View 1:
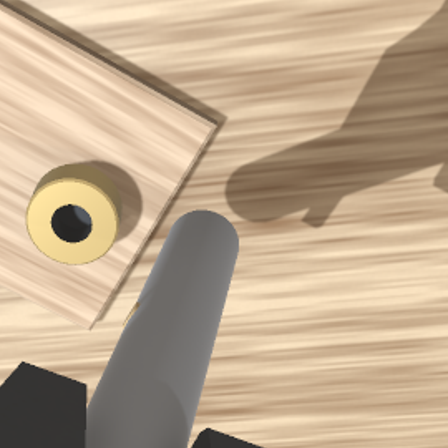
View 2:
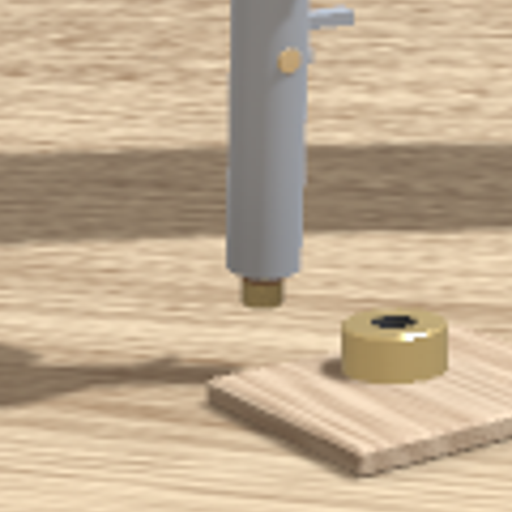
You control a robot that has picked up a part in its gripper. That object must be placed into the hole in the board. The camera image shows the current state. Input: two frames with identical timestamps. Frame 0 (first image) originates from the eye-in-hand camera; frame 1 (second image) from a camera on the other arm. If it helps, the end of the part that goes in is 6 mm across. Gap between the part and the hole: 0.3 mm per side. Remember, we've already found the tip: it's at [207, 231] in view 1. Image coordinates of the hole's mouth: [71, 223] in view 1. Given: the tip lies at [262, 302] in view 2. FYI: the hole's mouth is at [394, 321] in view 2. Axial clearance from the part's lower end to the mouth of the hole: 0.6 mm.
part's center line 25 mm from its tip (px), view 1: [184, 295]
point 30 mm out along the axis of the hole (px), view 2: [388, 112]
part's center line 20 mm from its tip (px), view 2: [265, 172]
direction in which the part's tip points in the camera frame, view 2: [-0.05, 0.95, 0.30]
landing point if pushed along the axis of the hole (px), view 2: [262, 306]
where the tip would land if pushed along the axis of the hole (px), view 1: [207, 229]

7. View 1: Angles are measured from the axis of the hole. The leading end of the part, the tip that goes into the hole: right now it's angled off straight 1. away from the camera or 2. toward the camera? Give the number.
1

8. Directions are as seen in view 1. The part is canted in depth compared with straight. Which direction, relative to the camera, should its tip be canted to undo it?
Toward the camera

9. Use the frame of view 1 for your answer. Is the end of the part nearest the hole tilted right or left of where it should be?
right

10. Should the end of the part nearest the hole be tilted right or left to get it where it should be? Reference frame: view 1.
left

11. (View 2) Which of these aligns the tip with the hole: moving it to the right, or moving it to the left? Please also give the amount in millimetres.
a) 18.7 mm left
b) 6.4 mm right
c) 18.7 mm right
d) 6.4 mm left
c

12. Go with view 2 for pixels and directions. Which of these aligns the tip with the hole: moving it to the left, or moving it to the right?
right

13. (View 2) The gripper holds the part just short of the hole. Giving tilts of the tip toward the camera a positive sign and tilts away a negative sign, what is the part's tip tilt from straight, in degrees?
-7°
